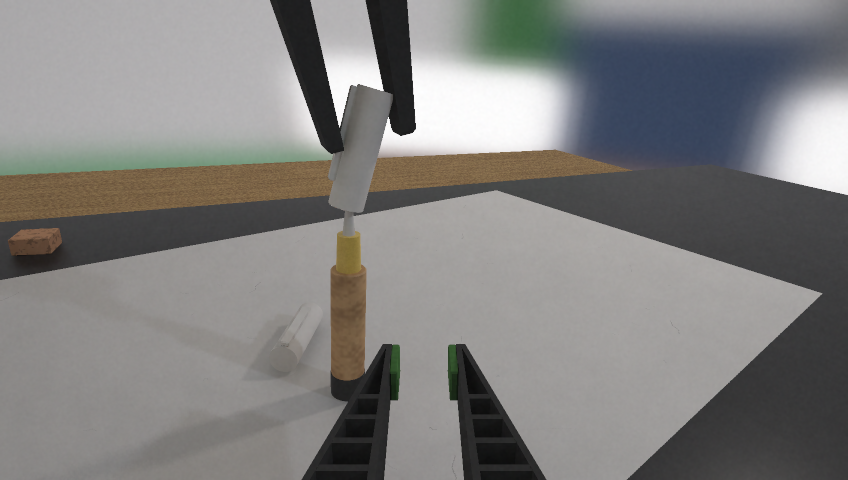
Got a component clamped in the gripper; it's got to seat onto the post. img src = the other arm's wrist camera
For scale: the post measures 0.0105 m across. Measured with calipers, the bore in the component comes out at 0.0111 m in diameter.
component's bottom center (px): (345, 207)
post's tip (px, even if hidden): (349, 210)
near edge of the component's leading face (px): (345, 211)
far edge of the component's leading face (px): (345, 203)
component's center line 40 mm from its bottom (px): (371, 105)
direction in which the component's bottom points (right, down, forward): [-0.28, 0.93, 0.24]
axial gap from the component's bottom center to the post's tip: 2.3 mm
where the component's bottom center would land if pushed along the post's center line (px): (345, 212)
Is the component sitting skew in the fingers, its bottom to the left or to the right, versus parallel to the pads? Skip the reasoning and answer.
left
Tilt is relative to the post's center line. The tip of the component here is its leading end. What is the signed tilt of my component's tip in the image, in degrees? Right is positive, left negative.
-14°
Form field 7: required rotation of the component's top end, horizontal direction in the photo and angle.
Left, 14°
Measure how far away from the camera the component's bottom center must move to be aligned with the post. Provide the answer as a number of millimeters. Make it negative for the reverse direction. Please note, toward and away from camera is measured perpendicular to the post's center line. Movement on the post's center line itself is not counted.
3.2
